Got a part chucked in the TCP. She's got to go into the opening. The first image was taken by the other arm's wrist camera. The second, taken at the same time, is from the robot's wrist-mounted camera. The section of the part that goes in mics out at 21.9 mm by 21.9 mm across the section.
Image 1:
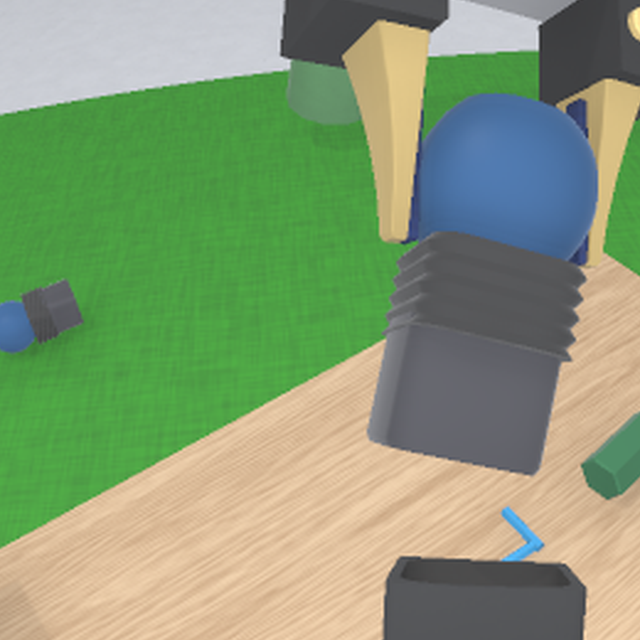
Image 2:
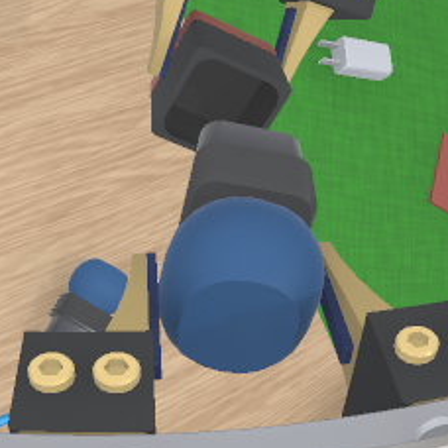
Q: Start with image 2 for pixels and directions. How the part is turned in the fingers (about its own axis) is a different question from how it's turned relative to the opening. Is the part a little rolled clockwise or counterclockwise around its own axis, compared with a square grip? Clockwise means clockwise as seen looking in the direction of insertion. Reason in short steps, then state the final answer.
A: Across its tip, its midline runs from (196, 159) to (289, 177)
Square in the fingers, that would run from (195, 167) to (291, 169)
So it's rolled about 11° clockwise
=> clockwise
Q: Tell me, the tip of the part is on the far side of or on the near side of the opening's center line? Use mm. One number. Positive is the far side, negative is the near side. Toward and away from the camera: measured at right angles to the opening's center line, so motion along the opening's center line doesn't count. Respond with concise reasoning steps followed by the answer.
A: Image 2: tip at (243, 168), opening at (221, 110)
Image 1: tip at (448, 457), opening at (484, 572)
Let g be the gap along the axis, d the offset away from image 2's camera, and s the offset to the right in image 2
s ≈ 2.0 mm
In image 2 it looks 13.4 mm out along the axis: 0.5 g + 0.87 d - 0.01 s = 13.4
In image 1 it looks 15.8 mm out along the axis: 0.99 g + 0.11 d - 0.1 s = 15.8
Solving: g = 15.4 mm, d = 6.6 mm
=> +6.6
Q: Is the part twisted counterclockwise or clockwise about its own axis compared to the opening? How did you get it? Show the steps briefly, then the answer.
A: Across its tip, its midline runs from (196, 159) to (289, 177)
Matched to the opening, that would run from (201, 147) to (284, 189)
So it's rolled about 17° counterclockwise
=> counterclockwise
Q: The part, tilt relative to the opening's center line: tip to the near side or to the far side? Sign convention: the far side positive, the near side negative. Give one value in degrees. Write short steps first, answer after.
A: Tip at (243, 168)
50 mm back along its center line: (238, 327)
If it were straight, that would be at (281, 343)
The difference has a component of 21.8 px to the near side
At about 4.06 px/mm, that's 21.8 / 4.06 = 5.4 mm
Its back end leans asin(5.4 / 50) = 6° that way, so its tip points to the far side
=> +6
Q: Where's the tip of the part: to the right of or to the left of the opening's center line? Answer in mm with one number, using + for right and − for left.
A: +2.0
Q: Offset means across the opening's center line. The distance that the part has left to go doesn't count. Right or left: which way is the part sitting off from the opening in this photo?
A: right
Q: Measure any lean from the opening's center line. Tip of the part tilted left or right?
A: Right
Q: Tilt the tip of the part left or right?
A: Left
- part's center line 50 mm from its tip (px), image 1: (513, 125)
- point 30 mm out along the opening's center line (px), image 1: (494, 353)
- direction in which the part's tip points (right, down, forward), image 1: [-0.21, 0.97, -0.08]
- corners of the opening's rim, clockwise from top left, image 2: (201, 52), (285, 90), (238, 163), (157, 130)
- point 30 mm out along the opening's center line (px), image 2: (236, 186)
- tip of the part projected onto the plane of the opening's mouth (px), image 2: (235, 132)
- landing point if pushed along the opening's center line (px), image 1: (442, 566)
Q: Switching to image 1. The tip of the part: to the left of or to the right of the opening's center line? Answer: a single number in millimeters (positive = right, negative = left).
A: -5.8
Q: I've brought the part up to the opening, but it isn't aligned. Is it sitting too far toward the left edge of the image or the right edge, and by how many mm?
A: The left edge, 5.8 mm
